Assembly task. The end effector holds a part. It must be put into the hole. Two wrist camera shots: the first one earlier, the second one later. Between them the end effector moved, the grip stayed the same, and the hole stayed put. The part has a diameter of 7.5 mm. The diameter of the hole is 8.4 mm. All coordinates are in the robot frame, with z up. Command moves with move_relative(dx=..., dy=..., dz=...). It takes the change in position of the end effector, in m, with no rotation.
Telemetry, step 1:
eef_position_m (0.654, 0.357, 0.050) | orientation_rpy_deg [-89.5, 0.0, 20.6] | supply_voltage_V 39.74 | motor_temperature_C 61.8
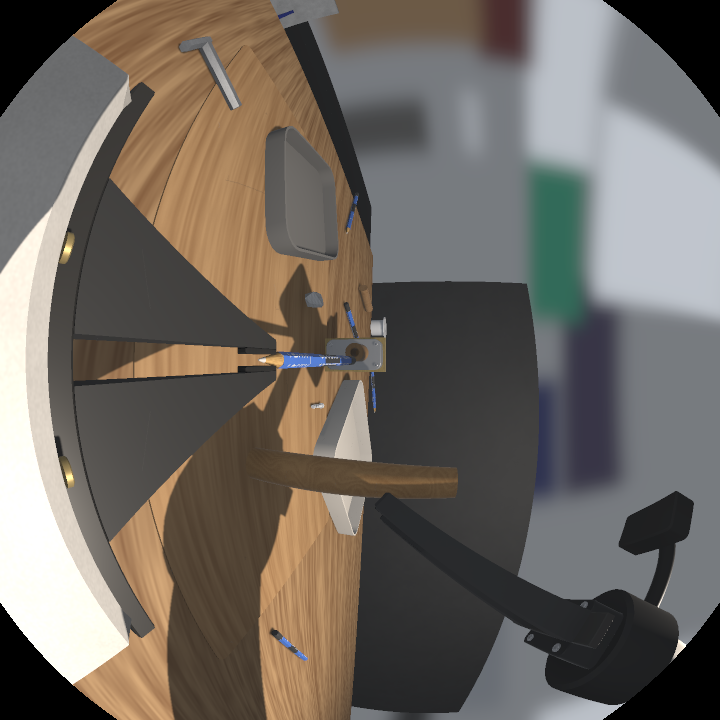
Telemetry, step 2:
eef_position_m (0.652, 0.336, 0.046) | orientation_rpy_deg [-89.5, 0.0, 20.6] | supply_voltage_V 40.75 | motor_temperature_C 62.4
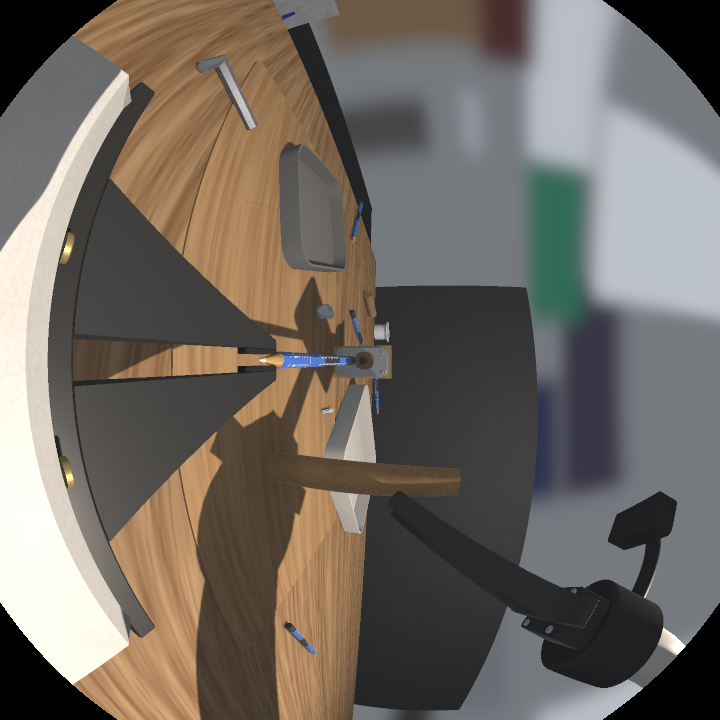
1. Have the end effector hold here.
move_relative(dx=0.000, dy=0.000, dz=0.000)
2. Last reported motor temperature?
62.4 C
